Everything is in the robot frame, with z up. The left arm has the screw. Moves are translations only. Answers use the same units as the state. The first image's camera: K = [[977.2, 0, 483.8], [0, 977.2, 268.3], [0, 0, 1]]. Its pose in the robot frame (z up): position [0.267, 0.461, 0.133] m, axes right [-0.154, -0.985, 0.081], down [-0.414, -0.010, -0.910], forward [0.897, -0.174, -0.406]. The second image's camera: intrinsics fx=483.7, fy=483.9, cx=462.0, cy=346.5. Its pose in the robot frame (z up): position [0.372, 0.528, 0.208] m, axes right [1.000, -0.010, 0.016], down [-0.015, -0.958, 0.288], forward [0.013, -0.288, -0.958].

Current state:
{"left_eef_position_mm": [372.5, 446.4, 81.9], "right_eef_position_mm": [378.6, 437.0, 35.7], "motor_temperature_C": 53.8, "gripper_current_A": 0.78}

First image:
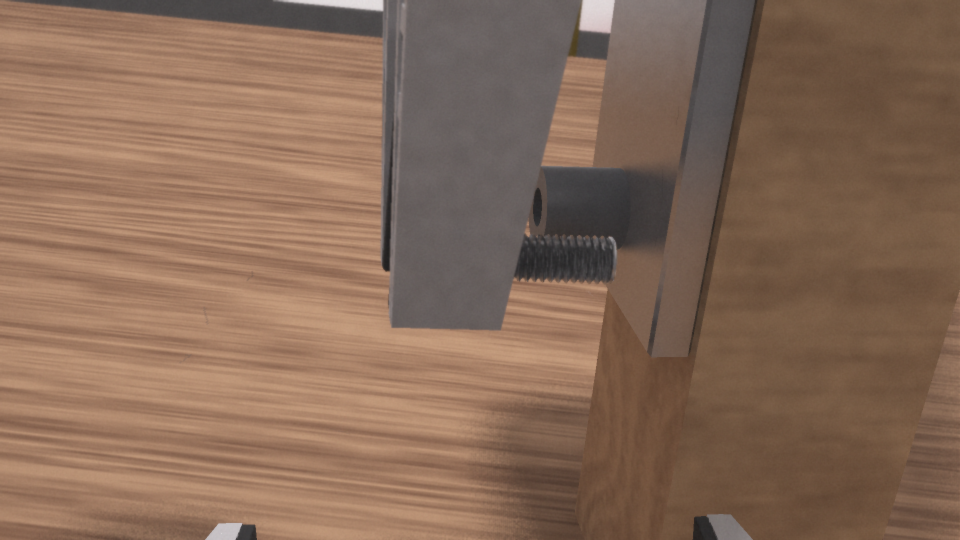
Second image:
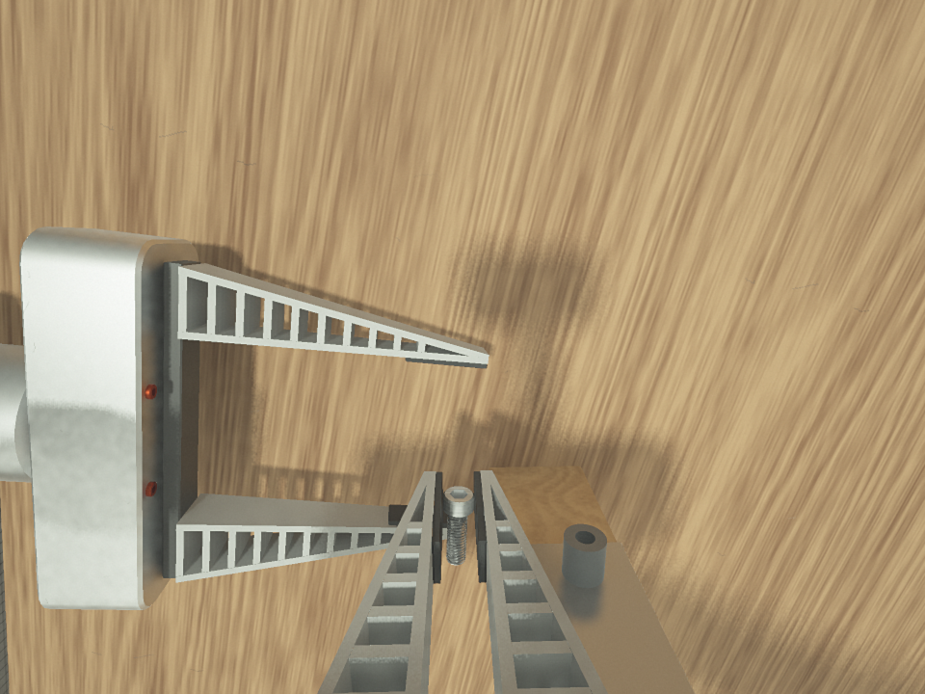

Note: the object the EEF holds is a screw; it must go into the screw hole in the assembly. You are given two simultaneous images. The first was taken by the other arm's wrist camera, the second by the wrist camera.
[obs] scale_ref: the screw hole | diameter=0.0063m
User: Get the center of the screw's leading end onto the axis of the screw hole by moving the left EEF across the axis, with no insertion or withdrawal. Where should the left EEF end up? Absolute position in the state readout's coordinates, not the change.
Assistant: [413.8, 446.4, 73.1]

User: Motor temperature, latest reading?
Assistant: 53.8 C

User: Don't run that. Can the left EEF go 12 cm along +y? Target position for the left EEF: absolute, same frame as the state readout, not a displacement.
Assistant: [372.5, 566.4, 81.9]
